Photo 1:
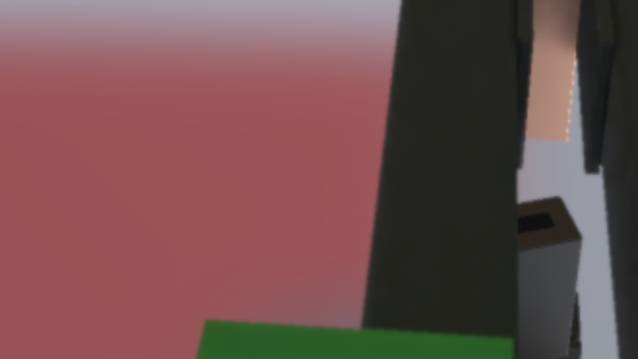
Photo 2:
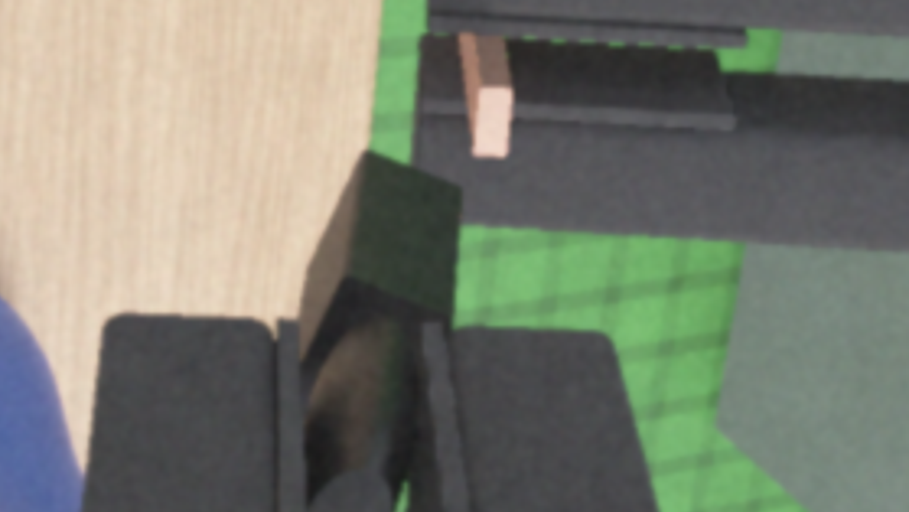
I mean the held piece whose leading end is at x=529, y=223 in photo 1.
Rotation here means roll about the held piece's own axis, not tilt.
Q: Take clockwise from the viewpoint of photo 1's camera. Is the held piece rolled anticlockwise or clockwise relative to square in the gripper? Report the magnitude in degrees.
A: Anticlockwise, 19.3 degrees
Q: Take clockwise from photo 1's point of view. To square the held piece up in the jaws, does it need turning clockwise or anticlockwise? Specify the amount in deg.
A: Clockwise, 19.3 degrees
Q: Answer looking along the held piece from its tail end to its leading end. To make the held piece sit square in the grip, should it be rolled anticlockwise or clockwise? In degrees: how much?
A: Anticlockwise, 19.3 degrees
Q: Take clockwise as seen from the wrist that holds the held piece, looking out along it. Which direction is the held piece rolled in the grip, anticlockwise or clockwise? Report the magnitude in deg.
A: Clockwise, 19.3 degrees
